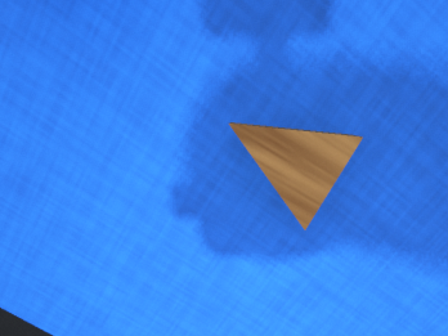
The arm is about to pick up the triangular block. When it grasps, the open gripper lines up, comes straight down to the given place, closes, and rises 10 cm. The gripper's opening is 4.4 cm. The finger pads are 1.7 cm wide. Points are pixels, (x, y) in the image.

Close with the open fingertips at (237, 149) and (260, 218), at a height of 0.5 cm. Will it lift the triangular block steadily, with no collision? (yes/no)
no
